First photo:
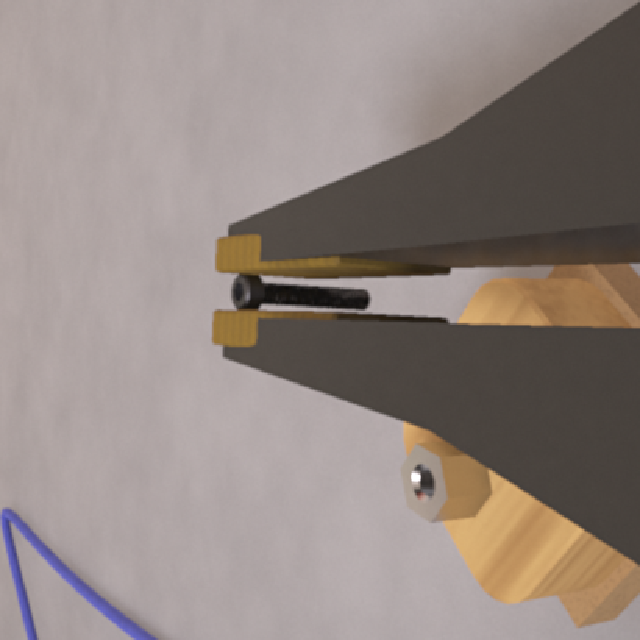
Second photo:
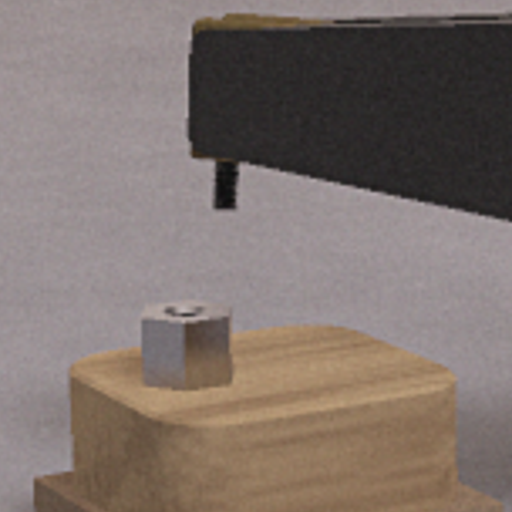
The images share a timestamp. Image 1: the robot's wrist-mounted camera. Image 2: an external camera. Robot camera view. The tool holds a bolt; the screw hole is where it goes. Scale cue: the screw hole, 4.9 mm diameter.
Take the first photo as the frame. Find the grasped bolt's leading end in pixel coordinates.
[364, 299]

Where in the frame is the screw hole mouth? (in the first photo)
[423, 482]

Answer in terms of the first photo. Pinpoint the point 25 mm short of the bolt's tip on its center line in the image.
[244, 292]

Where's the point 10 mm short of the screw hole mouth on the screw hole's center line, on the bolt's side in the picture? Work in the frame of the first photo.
[376, 488]

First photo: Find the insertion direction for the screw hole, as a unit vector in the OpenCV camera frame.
[0.88, 0.00, 0.47]

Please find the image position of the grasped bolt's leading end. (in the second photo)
[225, 209]

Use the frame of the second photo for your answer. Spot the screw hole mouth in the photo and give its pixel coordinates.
[186, 311]

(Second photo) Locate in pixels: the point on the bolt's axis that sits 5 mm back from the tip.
[226, 177]

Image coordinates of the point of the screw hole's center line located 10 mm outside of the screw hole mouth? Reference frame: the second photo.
[184, 242]

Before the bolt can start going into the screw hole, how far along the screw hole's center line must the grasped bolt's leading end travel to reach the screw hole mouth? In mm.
8.2 mm

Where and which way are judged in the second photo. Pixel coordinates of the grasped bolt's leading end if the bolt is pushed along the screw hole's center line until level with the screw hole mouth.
[226, 261]

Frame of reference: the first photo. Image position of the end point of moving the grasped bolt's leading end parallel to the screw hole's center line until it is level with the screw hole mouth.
[401, 299]

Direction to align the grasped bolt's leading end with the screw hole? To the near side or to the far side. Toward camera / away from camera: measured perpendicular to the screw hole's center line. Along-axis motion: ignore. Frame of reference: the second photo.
near side

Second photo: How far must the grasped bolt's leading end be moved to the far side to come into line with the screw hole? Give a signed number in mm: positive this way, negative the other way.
-32.8

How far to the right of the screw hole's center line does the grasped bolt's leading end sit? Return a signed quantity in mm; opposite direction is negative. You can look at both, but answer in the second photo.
6.1

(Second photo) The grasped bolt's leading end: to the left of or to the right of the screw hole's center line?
right
